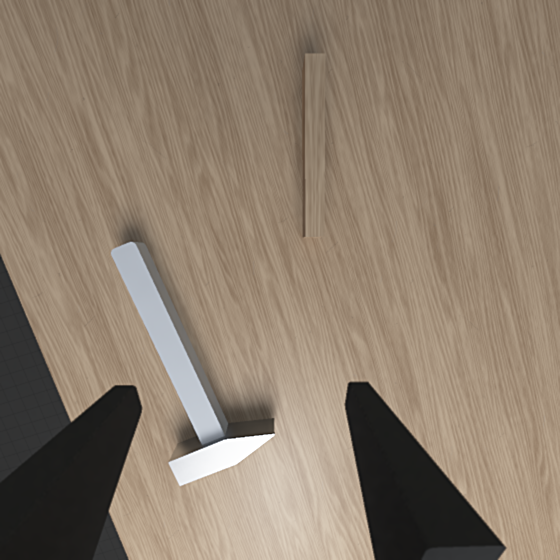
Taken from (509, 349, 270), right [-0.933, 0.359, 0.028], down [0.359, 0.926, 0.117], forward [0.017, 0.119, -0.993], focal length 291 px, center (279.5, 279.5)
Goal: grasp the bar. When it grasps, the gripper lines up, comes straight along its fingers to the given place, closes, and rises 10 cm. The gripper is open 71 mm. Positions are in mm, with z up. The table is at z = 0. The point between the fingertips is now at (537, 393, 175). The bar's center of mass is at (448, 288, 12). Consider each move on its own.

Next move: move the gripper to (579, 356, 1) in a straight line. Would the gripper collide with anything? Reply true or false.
true

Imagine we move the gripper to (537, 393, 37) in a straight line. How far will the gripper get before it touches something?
All the way

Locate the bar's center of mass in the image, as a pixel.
(313, 152)

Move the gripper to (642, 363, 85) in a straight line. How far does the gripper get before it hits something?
All the way

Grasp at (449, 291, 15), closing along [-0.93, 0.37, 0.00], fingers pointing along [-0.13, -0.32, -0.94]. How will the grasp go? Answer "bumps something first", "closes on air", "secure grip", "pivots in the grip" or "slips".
secure grip

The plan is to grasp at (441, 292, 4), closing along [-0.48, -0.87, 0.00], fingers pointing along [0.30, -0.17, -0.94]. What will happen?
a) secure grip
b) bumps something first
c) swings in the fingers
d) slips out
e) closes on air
b

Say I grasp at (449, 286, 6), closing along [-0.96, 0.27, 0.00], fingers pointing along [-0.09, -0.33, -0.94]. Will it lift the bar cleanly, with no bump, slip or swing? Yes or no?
Yes

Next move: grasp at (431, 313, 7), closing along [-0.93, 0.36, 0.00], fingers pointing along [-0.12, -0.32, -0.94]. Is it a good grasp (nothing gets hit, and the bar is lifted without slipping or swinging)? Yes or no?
Yes

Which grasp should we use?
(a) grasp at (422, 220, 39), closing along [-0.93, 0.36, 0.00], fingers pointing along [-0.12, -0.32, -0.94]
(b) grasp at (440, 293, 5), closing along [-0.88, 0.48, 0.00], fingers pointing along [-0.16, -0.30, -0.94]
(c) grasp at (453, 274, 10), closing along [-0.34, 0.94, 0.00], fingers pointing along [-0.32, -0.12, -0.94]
(b)

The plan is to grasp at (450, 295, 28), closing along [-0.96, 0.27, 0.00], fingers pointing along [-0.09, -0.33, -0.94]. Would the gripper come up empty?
Yes
